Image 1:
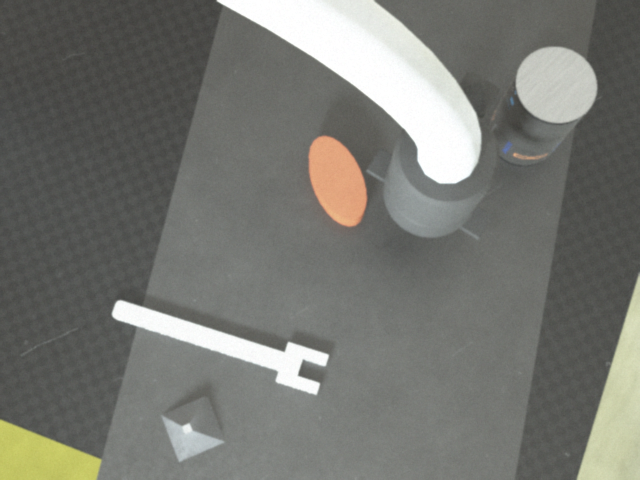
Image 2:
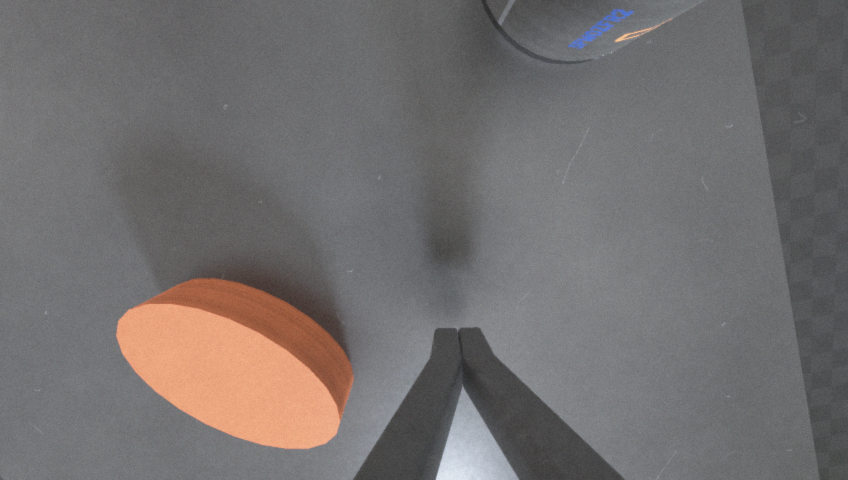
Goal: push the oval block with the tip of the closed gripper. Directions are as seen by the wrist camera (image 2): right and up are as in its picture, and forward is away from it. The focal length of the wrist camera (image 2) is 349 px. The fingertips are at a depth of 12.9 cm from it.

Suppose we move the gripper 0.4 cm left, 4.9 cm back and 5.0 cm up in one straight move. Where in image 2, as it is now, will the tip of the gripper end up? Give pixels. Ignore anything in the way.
[459, 192]

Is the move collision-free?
Yes

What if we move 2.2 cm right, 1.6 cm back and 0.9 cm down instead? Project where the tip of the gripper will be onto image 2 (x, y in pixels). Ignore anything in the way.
[529, 387]

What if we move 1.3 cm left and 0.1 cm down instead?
[421, 347]

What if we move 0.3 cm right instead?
[465, 344]
